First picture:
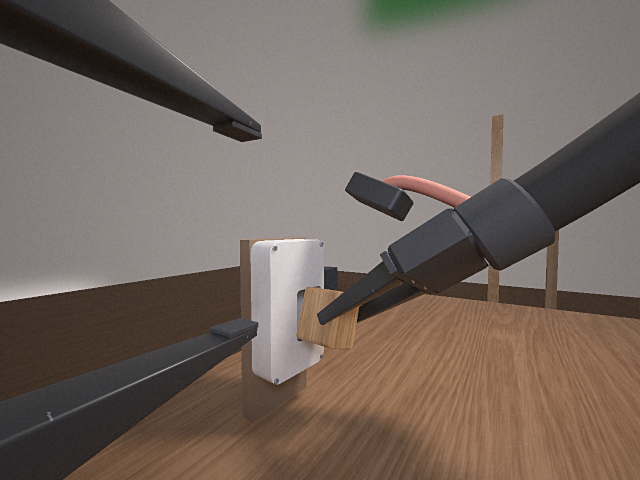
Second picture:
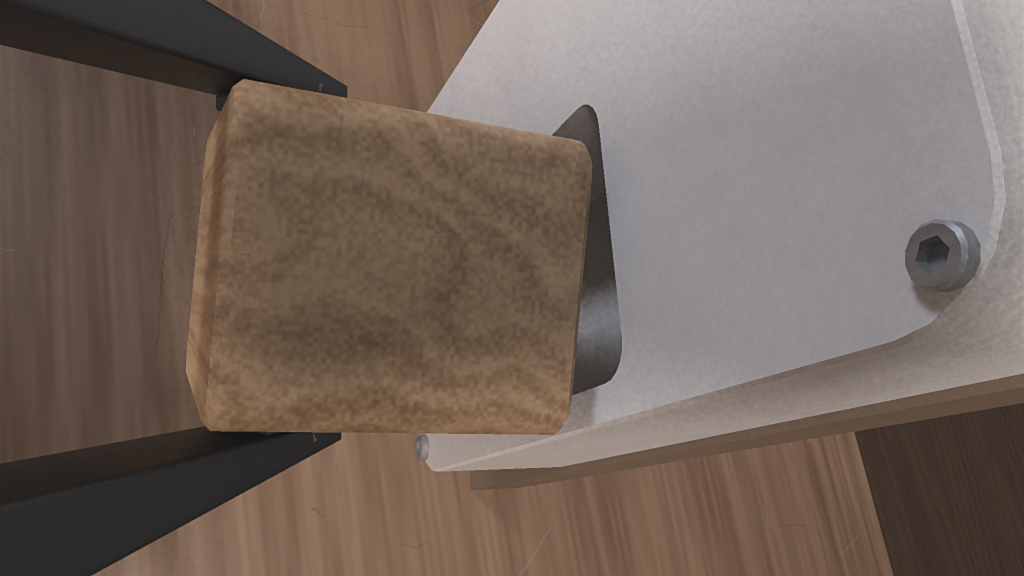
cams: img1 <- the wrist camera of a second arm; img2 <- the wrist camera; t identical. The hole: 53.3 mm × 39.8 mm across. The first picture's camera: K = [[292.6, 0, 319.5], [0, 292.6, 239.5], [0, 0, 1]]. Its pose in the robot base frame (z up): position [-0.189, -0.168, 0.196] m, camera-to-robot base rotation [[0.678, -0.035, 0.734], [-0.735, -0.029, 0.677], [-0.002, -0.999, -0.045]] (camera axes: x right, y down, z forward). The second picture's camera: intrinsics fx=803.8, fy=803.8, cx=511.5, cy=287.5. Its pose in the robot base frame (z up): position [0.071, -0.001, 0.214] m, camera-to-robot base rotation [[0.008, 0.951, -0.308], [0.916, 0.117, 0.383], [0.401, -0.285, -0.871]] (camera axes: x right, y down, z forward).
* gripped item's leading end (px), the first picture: (312, 313)
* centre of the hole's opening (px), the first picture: (309, 312)
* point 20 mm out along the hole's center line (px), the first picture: (324, 316)
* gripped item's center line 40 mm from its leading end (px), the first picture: (342, 320)
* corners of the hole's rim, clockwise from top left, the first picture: (296, 291), (321, 285), (321, 331), (297, 342)
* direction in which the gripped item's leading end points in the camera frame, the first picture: [-0.76, -0.01, 0.65]
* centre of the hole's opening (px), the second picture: (525, 284)
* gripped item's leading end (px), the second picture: (503, 283)
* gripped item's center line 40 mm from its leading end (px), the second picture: (237, 258)
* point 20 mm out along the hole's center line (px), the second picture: (403, 277)
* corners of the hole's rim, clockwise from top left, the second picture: (595, 90), (626, 376), (472, 431), (461, 226)
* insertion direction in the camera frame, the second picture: [0.91, 0.06, 0.40]
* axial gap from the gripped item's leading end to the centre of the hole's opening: 4 mm
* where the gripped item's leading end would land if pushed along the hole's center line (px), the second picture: (525, 284)
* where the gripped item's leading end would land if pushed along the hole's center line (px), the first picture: (309, 312)
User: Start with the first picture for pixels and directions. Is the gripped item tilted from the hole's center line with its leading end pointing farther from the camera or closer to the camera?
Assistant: farther
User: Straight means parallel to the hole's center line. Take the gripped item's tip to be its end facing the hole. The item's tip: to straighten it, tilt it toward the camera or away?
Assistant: Toward, by 2°.
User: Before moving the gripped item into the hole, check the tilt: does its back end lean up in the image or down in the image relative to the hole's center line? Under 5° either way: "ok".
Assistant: ok
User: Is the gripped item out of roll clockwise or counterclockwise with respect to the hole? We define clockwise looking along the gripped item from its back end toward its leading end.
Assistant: clockwise
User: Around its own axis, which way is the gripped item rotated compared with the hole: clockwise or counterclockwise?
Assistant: clockwise
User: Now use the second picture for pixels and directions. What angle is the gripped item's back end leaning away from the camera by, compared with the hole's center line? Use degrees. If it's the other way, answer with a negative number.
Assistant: 0
